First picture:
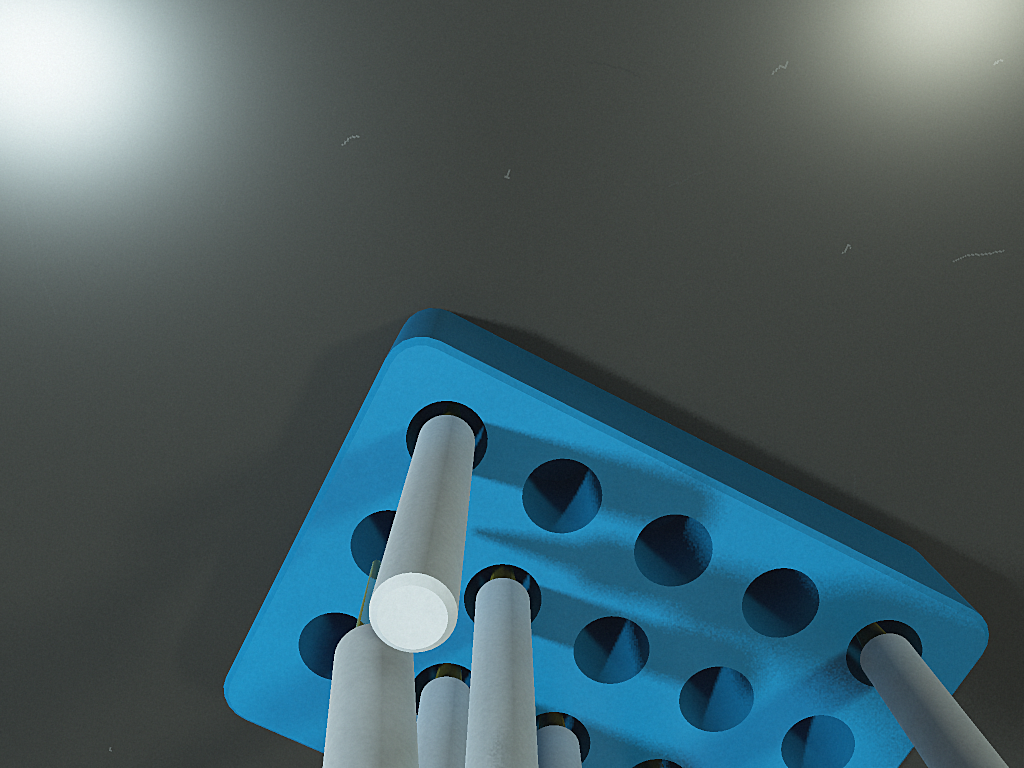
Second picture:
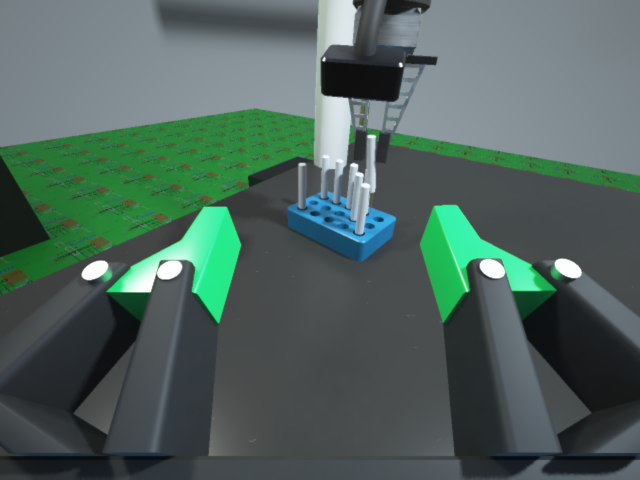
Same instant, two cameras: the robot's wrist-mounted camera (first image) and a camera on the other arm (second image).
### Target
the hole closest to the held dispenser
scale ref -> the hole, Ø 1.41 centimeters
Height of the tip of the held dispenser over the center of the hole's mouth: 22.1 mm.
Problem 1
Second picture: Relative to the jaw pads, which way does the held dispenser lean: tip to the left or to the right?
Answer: right

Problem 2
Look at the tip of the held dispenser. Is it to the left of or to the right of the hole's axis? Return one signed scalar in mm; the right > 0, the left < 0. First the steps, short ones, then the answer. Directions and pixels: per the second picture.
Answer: Tip at (370, 212), hole at (369, 225)
Gap along the axis ≈ 22.1 mm
Pushed straight in, it lands at (367, 228)
Its miss has a component of 0.8 px to the left
Scale that way ≈ 0.84 px/mm
Offset = 0.8 / 0.84 = 1.0 mm
=> -1.0

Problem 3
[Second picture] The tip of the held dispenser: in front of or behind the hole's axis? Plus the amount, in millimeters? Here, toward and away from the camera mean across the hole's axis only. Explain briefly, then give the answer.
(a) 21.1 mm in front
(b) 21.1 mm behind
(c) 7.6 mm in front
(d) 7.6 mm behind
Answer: The second picture: tip at (370, 212), hole at (369, 225)
The first picture: tip at (376, 563), hole at (390, 546)
Let g be the gap along the axis, d the offset away from the second picture's camera, and s the offset to the right in the second picture
s ≈ -1.0 mm
In the second picture it looks 15.4 mm out along the axis: 0.87 g + 0.49 d = 15.4
In the first picture it looks 2.9 mm out along the axis: 0.44 g + 0.86 d + 0.25 s = 2.9
Solving: g = 22.0 mm, d = -7.6 mm
=> c

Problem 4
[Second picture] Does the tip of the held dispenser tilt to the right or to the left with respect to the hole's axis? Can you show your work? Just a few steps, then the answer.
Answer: Tip at (370, 212)
50 mm back along its center line: (370, 170)
If it were straight, that would be at (376, 170)
The difference has a component of 6.0 px to the left
At about 0.96 px/mm, that's 6.0 / 0.96 = 6.2 mm
Its back end leans asin(6.2 / 50) = 7° that way, so its tip points to the right
=> right
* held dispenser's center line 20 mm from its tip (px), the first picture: (374, 632)
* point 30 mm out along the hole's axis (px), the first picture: (364, 636)
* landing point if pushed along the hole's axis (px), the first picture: (394, 505)
